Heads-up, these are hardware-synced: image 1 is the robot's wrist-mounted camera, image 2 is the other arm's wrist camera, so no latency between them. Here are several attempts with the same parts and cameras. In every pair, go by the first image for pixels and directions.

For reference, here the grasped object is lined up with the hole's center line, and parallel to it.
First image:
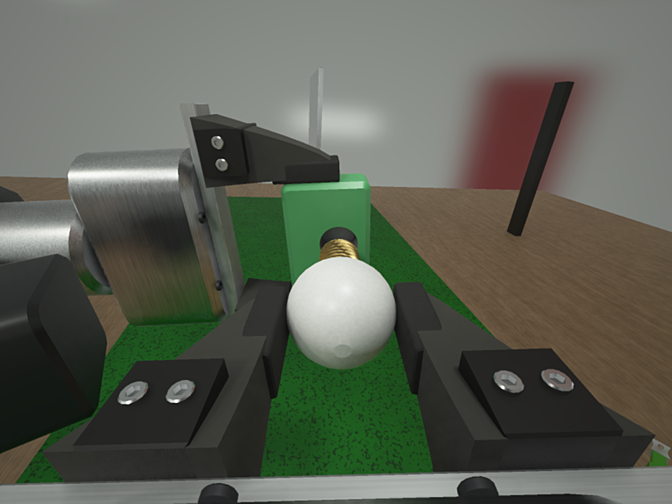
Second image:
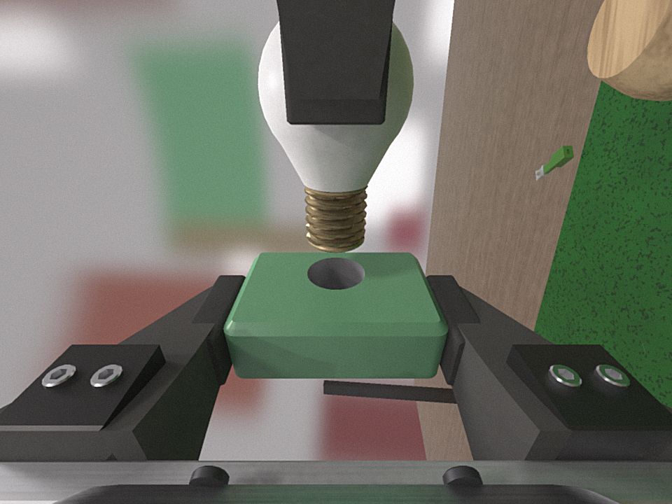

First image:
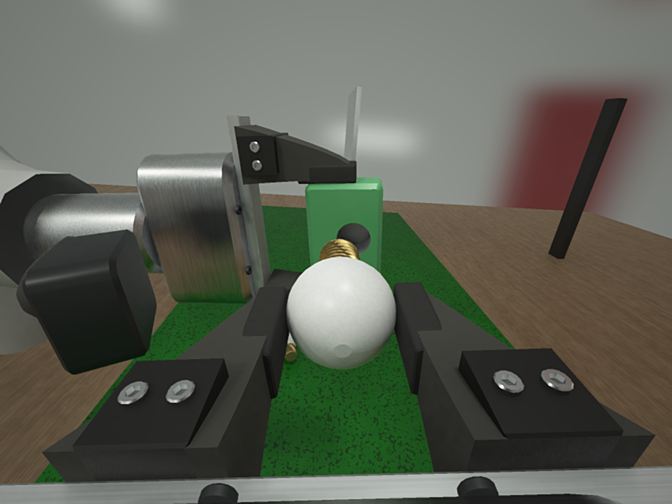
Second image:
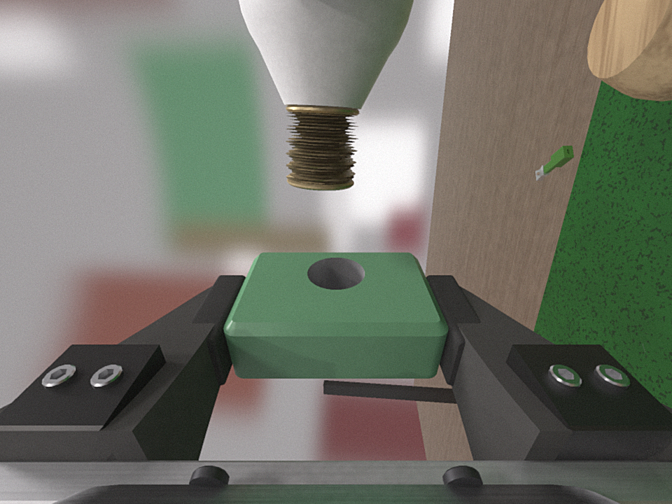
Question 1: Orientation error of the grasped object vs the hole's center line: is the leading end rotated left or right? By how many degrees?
Left, 7 degrees
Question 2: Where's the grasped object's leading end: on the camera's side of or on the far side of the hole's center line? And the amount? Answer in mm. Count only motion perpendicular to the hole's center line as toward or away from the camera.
Camera's side, 2.8 mm
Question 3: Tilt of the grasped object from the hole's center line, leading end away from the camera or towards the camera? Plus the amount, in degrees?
Towards, 2 degrees
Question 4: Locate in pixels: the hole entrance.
[353, 239]
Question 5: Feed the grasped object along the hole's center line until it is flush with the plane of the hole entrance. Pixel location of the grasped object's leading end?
[344, 232]
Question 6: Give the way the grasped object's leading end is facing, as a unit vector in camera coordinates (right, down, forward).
[-0.01, -0.45, 0.89]

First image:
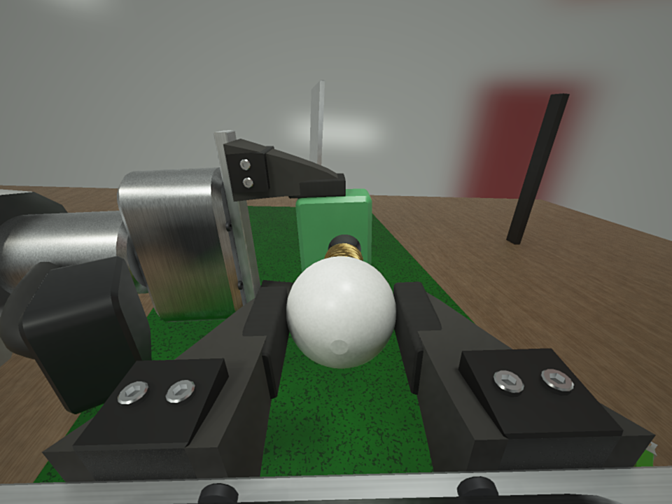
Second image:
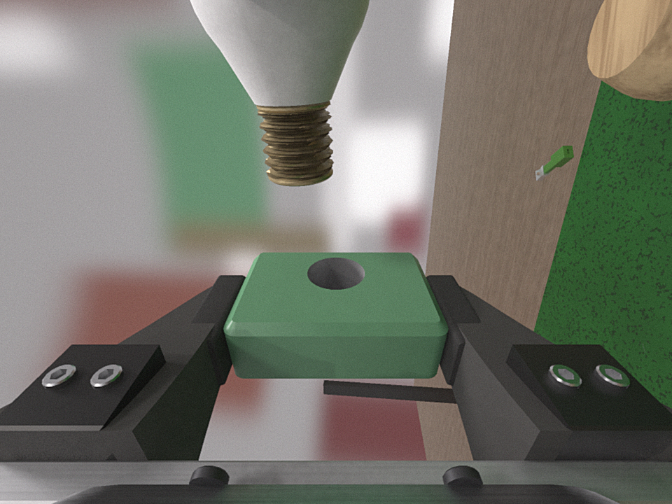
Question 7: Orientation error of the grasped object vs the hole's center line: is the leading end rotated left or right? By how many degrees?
Right, 3 degrees
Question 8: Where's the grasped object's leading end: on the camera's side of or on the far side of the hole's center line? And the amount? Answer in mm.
Camera's side, 8.9 mm
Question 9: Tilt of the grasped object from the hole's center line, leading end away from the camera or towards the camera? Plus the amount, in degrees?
Away, 2 degrees
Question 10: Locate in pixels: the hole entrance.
[344, 249]
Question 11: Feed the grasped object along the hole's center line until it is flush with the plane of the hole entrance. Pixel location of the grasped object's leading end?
[341, 234]
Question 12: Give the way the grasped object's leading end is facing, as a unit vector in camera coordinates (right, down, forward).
[0.04, -0.39, 0.92]

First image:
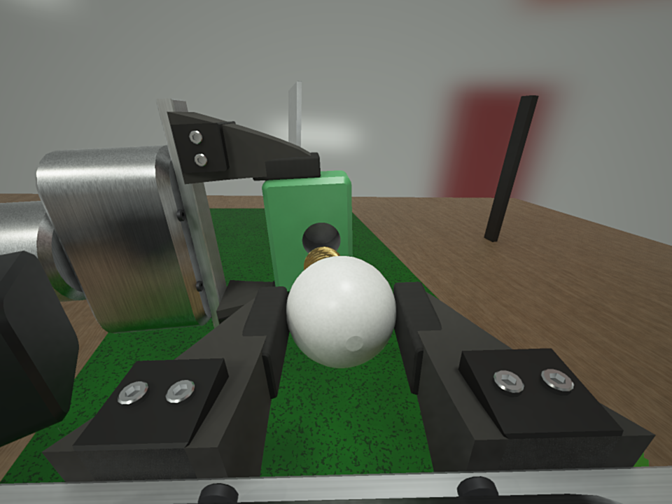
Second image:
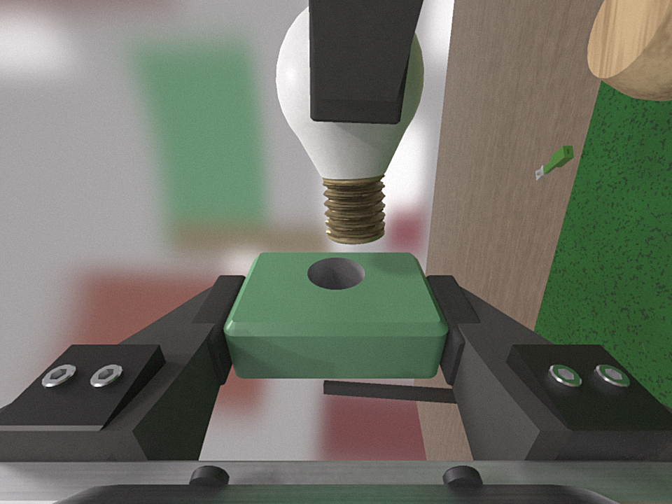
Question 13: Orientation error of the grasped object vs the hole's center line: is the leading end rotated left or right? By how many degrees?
Left, 7 degrees
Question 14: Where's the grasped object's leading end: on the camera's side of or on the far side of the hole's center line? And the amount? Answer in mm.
Far side, 5.6 mm
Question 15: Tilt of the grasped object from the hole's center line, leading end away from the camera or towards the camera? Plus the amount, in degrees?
Away, 4 degrees
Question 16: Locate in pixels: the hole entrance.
[321, 240]
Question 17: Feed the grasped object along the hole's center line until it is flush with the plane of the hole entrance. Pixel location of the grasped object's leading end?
[321, 251]
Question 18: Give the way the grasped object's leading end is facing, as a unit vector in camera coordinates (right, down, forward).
[-0.19, -0.34, 0.92]
